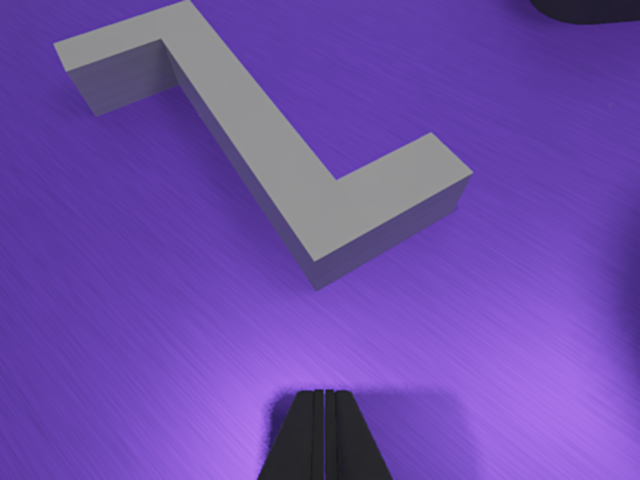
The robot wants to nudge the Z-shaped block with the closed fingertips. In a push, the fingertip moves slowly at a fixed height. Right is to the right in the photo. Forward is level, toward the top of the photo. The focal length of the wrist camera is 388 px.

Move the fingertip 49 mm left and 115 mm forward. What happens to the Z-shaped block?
It slides along with almost no turn.
